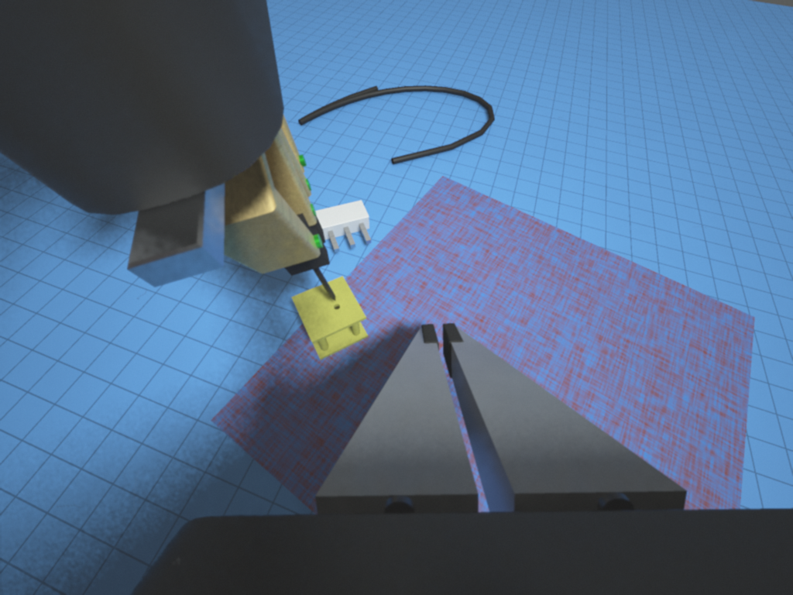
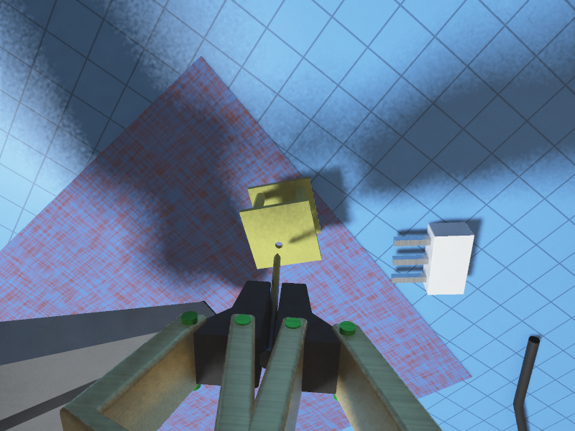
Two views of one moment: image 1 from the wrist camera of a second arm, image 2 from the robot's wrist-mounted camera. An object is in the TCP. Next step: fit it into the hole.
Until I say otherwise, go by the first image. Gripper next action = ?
Swing the object's tail end 10.1° to the right and 3.5° toward the viewer, pivoting on its tip. Then guide it straight in.
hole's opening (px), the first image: (336, 306)
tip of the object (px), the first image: (335, 300)
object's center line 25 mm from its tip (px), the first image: (319, 274)
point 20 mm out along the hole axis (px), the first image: (332, 287)
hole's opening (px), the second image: (278, 245)
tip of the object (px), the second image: (277, 253)
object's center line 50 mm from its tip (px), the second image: (272, 317)
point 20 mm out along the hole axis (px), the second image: (275, 271)
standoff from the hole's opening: 6.9 mm
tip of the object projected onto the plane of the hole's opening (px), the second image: (278, 245)
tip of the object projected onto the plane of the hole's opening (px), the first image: (336, 306)
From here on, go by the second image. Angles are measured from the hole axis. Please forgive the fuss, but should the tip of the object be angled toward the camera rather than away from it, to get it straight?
Yes
